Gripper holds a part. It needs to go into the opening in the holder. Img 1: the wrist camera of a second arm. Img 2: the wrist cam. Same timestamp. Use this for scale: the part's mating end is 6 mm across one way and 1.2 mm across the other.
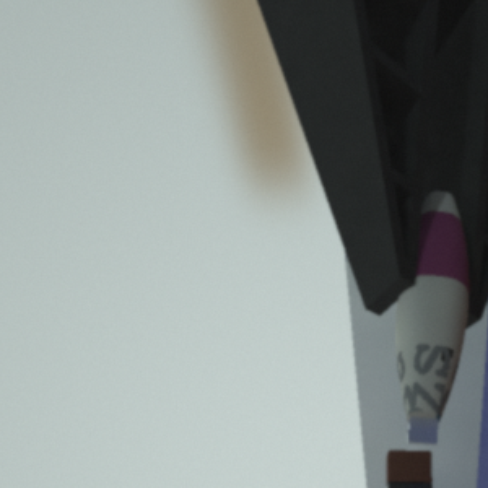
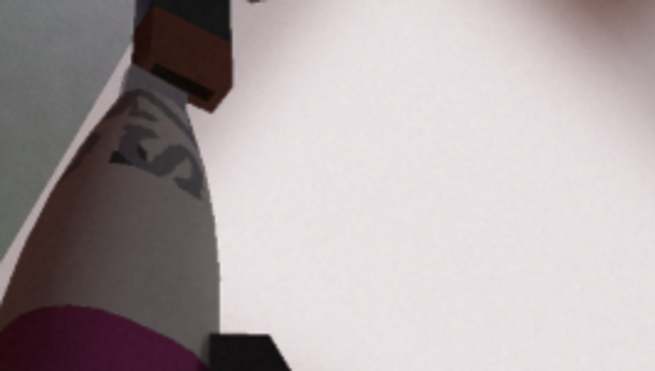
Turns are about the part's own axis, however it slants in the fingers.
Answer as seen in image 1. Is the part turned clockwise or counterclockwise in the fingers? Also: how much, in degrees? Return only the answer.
32° counterclockwise

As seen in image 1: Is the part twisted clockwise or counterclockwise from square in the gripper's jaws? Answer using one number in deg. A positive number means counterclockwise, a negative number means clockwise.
32

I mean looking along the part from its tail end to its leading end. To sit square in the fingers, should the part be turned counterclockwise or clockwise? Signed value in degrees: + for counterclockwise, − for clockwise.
32

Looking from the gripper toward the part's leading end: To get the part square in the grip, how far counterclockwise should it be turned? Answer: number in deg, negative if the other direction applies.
32
